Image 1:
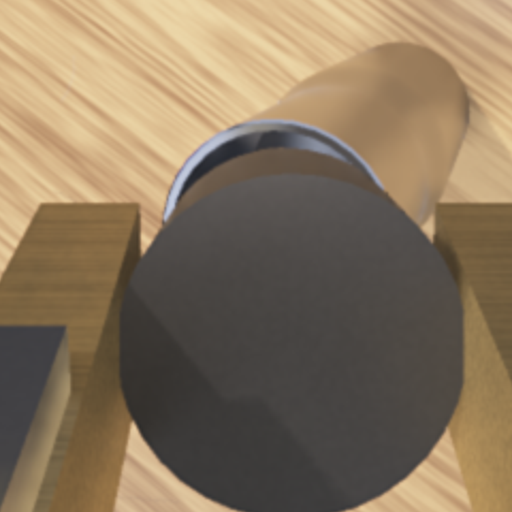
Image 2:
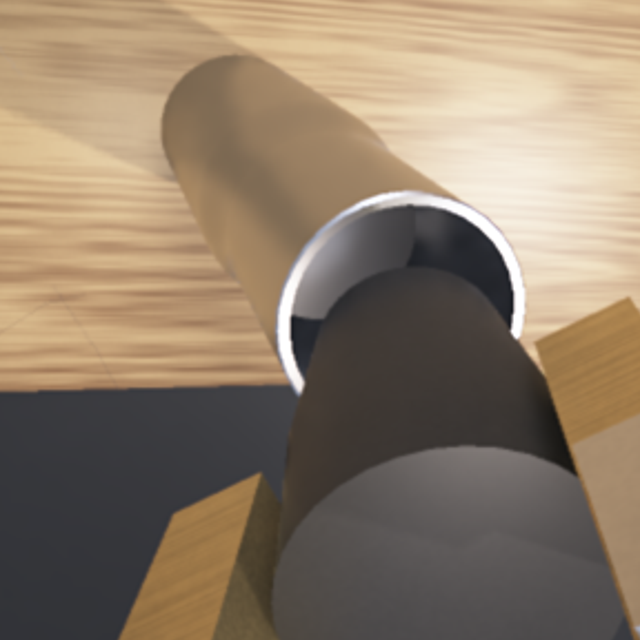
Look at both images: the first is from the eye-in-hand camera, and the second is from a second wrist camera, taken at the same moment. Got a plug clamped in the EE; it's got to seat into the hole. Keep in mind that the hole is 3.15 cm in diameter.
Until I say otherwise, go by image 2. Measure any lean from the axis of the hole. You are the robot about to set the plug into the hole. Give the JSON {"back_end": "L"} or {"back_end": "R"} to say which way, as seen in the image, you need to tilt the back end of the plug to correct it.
{"back_end": "R"}
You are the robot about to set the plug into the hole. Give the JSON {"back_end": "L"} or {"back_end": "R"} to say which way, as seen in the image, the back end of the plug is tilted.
{"back_end": "L"}
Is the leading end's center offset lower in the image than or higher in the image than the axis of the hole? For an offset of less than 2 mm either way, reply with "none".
lower
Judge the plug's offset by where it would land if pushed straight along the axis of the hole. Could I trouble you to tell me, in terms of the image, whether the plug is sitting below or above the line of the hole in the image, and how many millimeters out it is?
Below, 3 mm
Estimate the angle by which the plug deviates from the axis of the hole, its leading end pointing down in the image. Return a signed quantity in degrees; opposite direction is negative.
-8
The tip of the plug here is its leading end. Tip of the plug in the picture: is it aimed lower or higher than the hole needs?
higher
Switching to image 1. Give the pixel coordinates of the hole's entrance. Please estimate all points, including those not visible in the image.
(275, 240)
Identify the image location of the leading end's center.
(281, 236)
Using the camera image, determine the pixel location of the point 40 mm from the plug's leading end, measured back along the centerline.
(290, 333)
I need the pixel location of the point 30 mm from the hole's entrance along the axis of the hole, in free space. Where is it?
(212, 306)
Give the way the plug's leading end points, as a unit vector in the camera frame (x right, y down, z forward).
[0.00, -0.05, 1.00]
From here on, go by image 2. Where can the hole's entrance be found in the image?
(405, 319)
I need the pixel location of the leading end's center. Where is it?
(410, 351)
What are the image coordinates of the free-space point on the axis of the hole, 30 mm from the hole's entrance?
(490, 414)
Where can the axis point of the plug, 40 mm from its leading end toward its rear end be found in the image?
(448, 564)
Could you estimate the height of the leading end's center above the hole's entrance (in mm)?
5 mm
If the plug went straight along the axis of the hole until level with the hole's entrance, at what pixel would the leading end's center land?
(399, 338)
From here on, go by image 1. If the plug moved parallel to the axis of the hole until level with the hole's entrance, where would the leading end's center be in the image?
(289, 227)
